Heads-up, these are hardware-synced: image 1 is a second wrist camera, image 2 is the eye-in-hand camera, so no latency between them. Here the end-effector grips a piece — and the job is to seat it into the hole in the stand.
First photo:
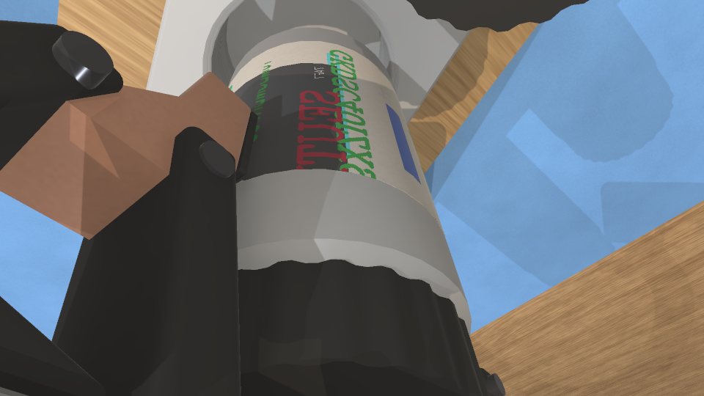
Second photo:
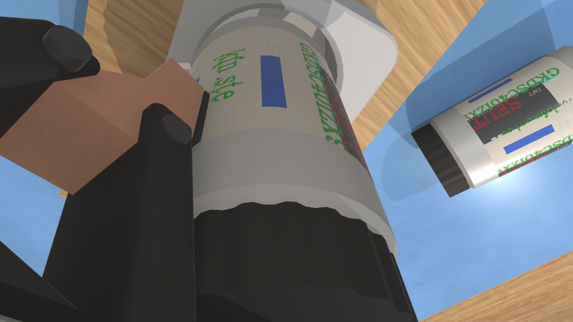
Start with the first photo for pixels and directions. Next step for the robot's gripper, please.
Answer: Move the piece 3 mm left and 4 mm to the near side. Then push it straight in.
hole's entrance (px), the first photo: (303, 83)
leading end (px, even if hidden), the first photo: (313, 109)
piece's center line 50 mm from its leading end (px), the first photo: (313, 234)
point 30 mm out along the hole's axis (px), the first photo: (301, 138)
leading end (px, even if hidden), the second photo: (261, 84)
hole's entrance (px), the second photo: (268, 83)
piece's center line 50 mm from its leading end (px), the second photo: (264, 184)
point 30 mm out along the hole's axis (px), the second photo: (271, 129)
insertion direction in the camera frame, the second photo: [-0.07, -0.64, 0.76]
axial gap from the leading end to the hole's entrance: 8 mm
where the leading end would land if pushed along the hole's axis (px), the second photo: (260, 73)
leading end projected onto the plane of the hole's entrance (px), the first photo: (313, 96)
